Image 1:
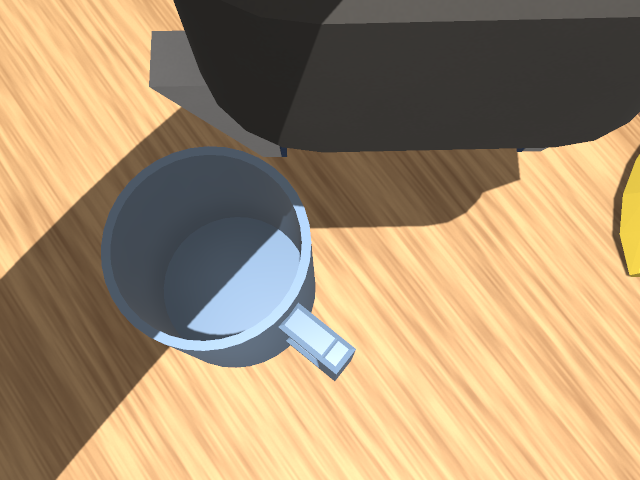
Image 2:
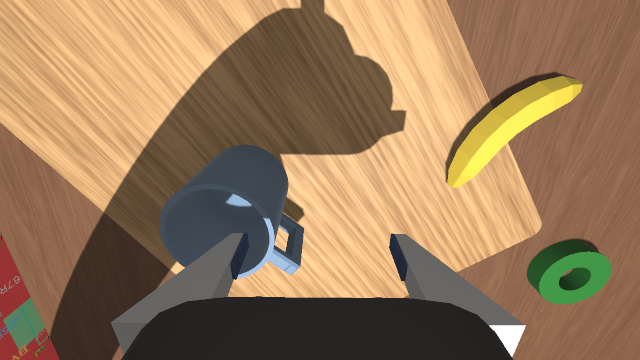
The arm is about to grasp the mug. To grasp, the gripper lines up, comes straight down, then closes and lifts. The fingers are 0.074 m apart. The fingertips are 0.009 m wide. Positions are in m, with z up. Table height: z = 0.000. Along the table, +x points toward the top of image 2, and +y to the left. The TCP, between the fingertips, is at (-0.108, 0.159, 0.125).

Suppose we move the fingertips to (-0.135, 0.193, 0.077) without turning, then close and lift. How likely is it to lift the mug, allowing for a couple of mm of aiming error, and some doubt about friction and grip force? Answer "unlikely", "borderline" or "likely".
likely

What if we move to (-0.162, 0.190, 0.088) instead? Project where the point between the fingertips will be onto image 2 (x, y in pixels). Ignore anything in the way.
(277, 271)

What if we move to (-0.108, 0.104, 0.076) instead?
(400, 197)

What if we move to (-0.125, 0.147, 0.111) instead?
(339, 249)

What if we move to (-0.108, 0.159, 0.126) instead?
(319, 241)

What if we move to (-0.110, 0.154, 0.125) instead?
(329, 242)

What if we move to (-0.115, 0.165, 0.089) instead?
(310, 216)

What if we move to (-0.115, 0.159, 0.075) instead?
(319, 205)

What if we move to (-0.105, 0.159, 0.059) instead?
(319, 182)
